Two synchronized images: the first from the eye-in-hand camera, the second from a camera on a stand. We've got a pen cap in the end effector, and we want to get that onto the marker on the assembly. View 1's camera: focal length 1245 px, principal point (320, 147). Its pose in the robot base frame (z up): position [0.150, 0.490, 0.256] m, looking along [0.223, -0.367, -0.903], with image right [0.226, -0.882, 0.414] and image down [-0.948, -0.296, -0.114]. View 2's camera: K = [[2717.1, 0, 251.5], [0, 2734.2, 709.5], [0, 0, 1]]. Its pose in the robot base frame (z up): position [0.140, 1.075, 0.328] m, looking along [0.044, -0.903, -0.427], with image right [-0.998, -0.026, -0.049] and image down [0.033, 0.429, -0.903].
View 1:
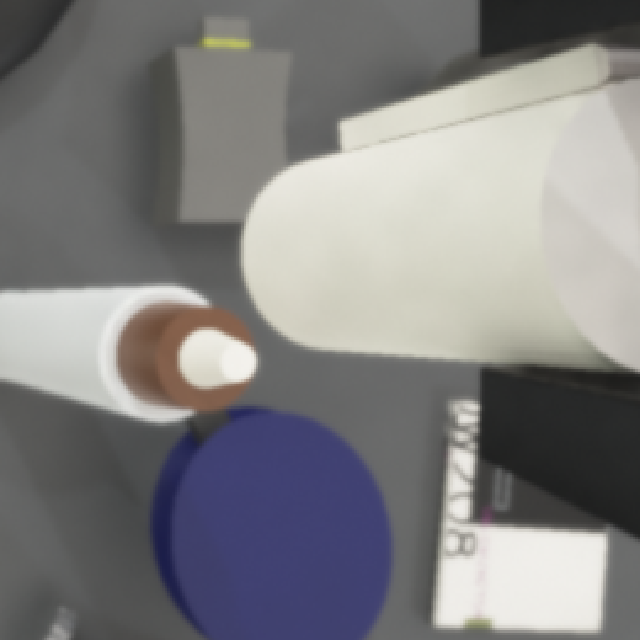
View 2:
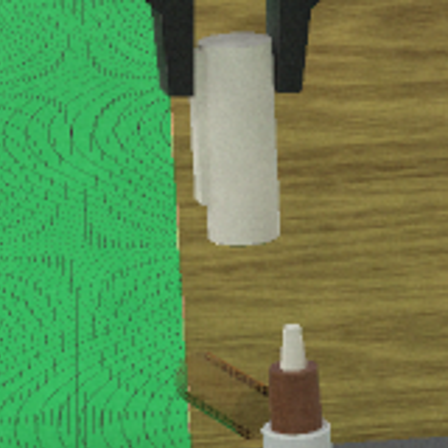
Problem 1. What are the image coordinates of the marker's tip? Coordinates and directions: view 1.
(238, 362)
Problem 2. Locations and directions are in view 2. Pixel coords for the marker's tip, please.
(291, 326)
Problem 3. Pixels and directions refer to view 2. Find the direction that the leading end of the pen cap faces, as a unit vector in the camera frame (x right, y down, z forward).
[0.05, 0.90, 0.43]
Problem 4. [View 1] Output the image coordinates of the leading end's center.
(328, 253)
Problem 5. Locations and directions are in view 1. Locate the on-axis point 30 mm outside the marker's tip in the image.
(363, 377)
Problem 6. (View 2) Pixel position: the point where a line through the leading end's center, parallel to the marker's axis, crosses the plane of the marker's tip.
(249, 331)
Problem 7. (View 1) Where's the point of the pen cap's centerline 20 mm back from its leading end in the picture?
(439, 244)
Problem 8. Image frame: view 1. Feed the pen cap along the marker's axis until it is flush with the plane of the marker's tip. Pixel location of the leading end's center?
(237, 261)
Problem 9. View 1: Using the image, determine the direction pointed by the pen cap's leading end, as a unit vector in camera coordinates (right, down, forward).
[-0.41, 0.11, 0.90]
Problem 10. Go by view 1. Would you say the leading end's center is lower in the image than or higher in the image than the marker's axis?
higher
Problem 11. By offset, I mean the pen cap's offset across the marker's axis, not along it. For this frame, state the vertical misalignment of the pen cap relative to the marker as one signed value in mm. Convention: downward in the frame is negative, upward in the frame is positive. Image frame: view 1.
+10.7 mm
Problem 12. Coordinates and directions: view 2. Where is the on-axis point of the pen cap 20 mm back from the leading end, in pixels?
(240, 152)
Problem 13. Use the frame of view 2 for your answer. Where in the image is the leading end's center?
(244, 236)
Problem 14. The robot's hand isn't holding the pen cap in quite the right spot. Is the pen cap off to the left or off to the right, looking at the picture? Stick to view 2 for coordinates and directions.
It's off to the left.
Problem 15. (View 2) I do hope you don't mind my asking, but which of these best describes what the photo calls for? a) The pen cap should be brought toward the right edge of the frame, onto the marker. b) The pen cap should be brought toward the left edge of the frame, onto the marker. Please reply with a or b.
a
